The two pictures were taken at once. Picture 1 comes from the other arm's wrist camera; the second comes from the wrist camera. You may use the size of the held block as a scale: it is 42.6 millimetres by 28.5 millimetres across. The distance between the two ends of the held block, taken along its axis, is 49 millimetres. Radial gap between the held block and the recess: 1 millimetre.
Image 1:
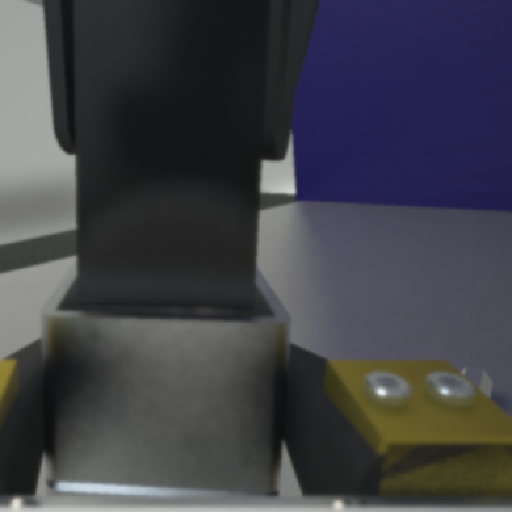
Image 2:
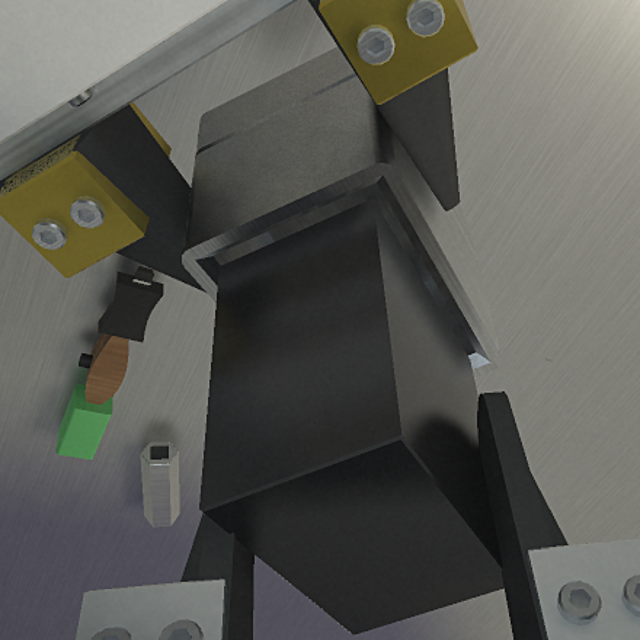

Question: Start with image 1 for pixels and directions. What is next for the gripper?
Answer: It's lined up and straight, so slide it straight in.

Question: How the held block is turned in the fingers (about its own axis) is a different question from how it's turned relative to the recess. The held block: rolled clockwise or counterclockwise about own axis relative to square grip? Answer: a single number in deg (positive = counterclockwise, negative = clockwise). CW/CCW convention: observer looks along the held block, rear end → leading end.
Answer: 24
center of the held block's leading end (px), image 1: (164, 271)
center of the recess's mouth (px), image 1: (164, 271)
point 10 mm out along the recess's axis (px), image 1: (165, 223)
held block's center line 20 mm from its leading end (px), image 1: (166, 172)
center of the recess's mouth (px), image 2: (355, 315)
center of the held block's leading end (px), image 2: (354, 315)
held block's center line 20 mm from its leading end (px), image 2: (361, 398)
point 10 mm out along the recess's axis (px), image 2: (358, 355)
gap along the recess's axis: 0.1 mm
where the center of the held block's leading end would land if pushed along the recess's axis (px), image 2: (354, 314)
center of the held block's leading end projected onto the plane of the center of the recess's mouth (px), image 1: (164, 271)
